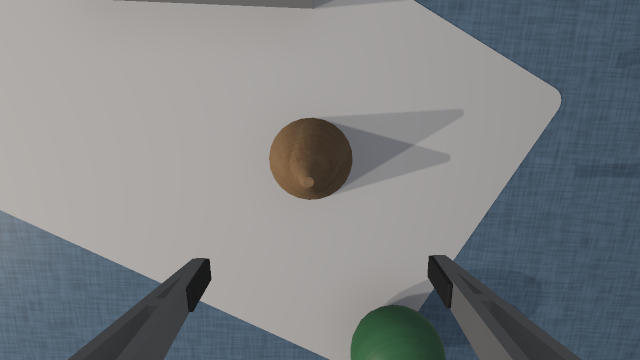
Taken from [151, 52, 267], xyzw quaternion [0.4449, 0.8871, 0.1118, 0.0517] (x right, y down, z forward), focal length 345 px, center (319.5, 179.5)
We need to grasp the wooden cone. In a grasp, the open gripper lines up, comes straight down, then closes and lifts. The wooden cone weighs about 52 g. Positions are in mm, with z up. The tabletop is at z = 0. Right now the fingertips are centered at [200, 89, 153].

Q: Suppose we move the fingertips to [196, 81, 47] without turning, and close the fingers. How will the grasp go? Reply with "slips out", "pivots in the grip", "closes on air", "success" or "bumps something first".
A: success

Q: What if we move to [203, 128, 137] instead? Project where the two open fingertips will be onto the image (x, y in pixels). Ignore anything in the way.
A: [296, 303] and [480, 301]

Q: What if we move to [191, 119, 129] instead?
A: [295, 263] and [475, 260]

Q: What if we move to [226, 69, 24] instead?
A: [221, 193] and [329, 191]

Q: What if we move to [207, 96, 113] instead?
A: [239, 245] and [402, 243]
